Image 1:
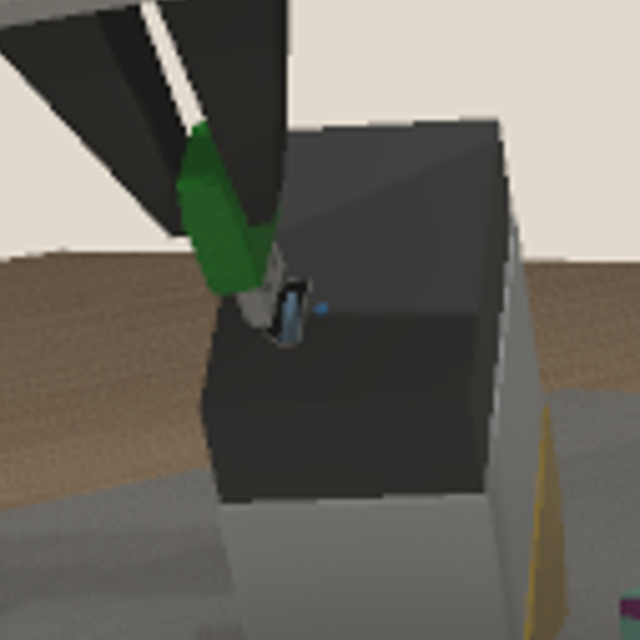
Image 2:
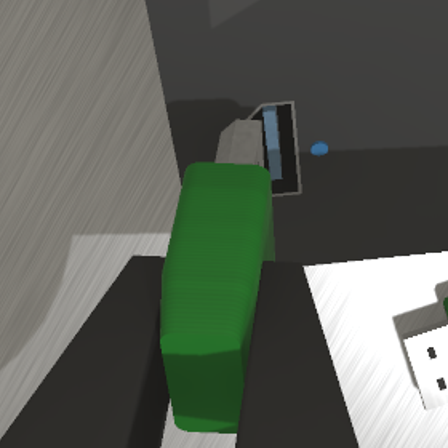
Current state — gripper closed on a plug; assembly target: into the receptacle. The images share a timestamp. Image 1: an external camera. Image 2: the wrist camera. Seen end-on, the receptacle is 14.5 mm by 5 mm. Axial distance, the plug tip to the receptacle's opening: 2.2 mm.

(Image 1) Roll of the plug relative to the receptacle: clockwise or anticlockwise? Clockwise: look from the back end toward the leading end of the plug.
Clockwise
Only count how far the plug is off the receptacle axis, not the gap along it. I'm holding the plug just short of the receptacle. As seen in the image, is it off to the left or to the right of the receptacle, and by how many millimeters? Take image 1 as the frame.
To the left, 3 mm
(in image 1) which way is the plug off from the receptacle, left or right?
left
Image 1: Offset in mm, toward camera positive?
-2 mm
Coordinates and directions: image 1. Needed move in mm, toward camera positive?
2 mm
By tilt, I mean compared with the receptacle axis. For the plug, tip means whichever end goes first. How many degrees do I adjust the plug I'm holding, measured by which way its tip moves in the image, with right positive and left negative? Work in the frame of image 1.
-8°
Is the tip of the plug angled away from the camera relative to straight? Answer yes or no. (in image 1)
no
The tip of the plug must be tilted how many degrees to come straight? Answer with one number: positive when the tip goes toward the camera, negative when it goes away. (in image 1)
-2°
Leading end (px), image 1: (264, 297)
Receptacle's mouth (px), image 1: (287, 311)
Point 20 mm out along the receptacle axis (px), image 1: (267, 209)
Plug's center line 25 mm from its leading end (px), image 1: (214, 170)
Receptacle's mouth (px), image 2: (273, 151)
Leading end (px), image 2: (244, 162)
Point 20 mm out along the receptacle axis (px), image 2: (282, 293)
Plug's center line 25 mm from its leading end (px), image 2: (211, 354)
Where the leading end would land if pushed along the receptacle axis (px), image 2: (243, 148)
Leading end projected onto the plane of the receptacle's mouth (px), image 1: (266, 308)
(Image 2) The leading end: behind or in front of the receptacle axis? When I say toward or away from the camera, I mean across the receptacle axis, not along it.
In front
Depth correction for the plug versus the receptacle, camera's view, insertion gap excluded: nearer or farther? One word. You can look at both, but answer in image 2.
farther
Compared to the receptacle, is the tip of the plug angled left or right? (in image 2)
Right.
